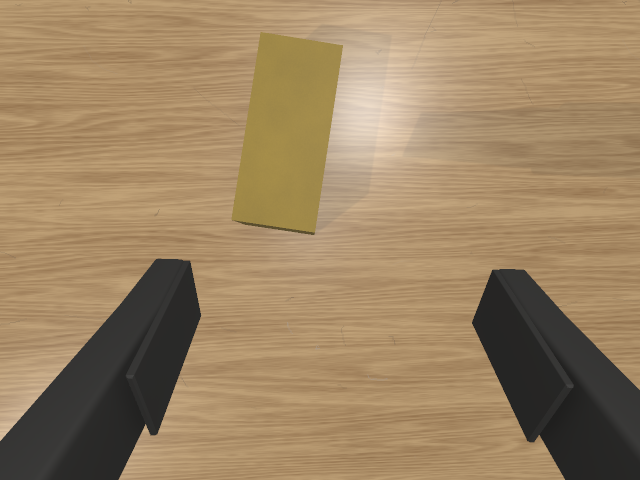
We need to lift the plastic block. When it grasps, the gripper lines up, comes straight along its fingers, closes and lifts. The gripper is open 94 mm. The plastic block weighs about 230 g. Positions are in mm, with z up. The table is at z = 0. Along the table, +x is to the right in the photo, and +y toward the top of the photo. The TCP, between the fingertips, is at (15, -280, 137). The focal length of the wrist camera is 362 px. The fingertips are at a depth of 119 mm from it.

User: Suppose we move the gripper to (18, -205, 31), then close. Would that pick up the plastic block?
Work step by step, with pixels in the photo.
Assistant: Open fingertips: (255, 149) and (404, 155)
Their height above the table: 31 mm
Way in: a finger hits the plastic block at (236, 184).
Answer: No.

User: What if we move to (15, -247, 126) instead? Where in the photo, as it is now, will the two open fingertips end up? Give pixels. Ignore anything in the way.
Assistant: (206, 194) and (466, 202)

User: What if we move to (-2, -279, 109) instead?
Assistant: (176, 279) and (407, 286)

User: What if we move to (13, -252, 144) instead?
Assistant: (184, 202) and (483, 212)

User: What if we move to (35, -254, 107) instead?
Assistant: (268, 216) and (492, 224)
